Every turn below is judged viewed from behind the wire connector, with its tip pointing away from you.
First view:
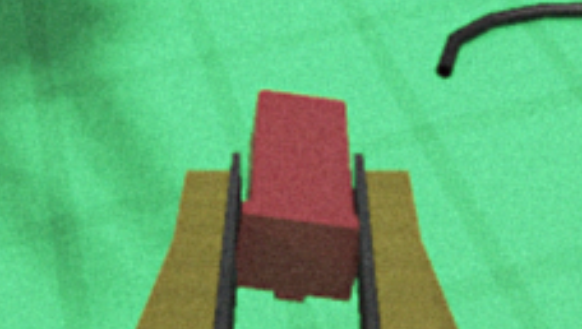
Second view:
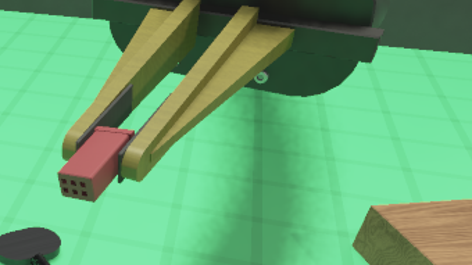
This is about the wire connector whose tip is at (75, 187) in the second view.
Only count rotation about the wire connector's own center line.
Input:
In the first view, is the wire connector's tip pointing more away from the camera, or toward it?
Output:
away
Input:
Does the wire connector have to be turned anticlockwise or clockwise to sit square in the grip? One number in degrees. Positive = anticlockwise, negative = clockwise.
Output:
+9
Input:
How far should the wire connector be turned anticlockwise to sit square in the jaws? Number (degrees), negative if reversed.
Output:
+9
